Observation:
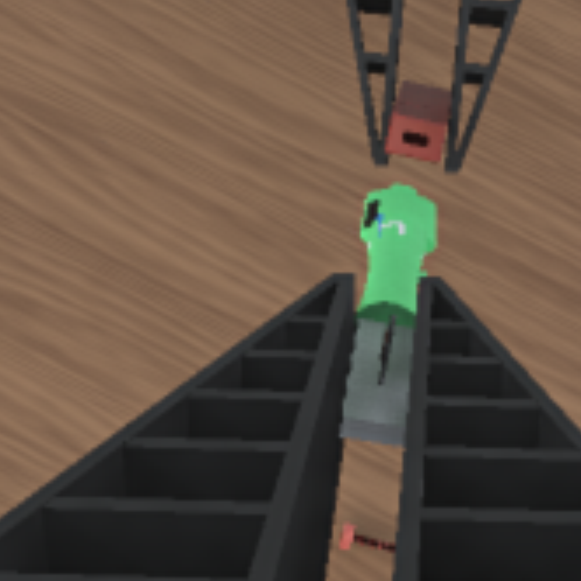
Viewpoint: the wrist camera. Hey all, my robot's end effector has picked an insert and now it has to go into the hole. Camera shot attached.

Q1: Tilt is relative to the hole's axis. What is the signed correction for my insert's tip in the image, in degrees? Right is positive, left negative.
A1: 2°
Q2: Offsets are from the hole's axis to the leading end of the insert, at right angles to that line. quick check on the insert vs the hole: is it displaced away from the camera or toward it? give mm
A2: away from the camera, 2.5 mm
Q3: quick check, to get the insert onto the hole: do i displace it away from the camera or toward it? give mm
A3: toward the camera, 2.5 mm
